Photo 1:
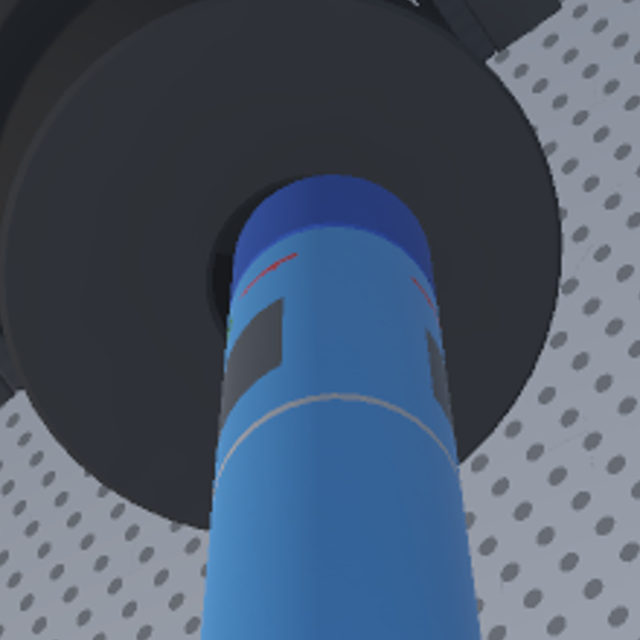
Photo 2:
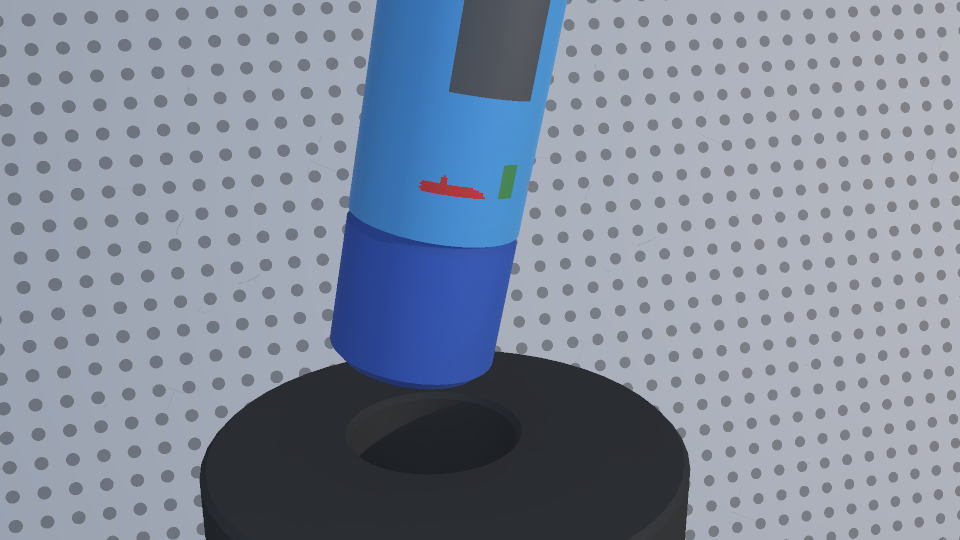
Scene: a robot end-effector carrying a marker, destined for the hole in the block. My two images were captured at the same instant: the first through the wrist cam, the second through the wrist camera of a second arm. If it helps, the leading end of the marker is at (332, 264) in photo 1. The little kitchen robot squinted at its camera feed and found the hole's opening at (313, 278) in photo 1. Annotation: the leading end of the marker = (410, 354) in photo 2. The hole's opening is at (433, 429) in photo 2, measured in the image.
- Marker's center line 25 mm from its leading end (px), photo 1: (335, 384)
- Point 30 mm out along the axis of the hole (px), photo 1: (387, 393)
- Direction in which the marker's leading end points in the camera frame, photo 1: [-0.04, -0.31, 0.95]
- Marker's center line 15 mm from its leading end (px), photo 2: (436, 203)
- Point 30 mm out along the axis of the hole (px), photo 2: (428, 133)
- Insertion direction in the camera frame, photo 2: [0.00, 0.96, 0.28]
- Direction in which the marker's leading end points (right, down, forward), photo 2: [-0.18, 0.93, 0.32]
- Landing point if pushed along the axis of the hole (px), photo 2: (412, 445)
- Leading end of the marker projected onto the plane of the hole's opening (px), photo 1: (311, 233)
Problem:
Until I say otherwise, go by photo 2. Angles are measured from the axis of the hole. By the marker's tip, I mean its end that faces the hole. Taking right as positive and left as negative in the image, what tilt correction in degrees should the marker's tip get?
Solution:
10°
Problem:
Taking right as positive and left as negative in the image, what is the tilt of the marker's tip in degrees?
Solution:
-10°
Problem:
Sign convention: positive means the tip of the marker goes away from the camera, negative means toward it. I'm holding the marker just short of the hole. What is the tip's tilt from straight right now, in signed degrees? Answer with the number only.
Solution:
3
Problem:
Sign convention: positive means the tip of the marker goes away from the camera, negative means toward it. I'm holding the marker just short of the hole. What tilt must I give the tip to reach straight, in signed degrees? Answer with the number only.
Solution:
-3
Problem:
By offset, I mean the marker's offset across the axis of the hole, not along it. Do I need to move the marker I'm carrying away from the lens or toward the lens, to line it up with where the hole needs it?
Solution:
I need to move it away from the lens.
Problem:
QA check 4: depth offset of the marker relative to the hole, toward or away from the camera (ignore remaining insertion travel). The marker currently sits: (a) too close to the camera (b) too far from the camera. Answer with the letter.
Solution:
a
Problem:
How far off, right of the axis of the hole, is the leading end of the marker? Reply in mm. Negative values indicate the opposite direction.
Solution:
-2
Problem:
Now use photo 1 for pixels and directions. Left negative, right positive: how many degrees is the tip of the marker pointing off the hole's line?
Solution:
10°
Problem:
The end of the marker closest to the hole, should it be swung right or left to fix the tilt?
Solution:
It should be swung left.
